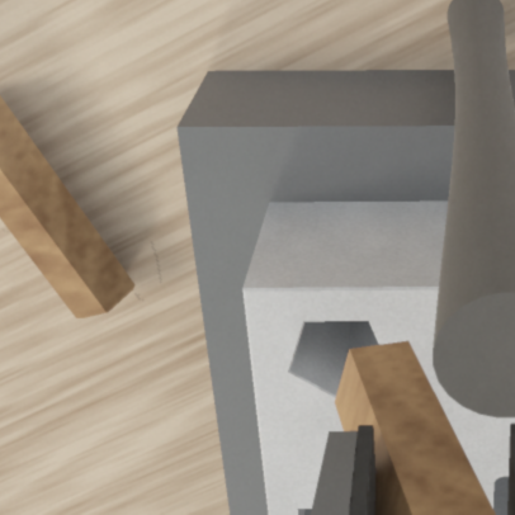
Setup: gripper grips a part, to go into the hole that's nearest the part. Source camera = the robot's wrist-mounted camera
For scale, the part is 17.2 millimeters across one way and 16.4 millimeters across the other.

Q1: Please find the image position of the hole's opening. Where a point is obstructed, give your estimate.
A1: (339, 357)
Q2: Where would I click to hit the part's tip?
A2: (380, 378)
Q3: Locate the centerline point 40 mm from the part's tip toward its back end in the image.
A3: (434, 509)
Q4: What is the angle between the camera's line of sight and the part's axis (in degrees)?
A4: 31 deg
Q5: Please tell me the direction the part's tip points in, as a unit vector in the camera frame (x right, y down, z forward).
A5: [-0.26, -0.33, 0.91]
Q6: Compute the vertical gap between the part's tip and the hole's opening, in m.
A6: 0.019 m
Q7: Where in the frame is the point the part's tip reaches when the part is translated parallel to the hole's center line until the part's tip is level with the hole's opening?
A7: (384, 319)
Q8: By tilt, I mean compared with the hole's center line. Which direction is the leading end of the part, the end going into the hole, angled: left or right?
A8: left
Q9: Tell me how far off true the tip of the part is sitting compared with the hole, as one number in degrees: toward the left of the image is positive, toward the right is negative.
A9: 13°
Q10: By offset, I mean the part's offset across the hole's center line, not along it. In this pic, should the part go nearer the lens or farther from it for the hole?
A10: Farther
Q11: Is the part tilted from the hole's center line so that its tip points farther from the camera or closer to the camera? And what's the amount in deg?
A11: farther, 10 deg
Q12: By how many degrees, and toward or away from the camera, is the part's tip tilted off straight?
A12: 10 degrees, away from the camera.
